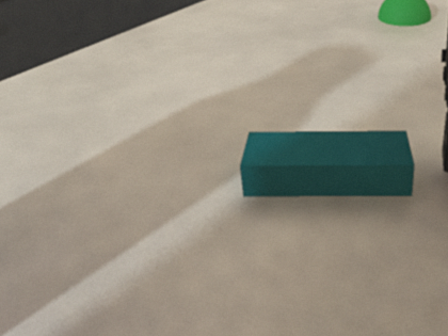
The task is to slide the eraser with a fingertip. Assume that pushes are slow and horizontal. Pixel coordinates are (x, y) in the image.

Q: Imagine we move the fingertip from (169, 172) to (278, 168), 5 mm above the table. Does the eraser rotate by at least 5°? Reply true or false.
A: false
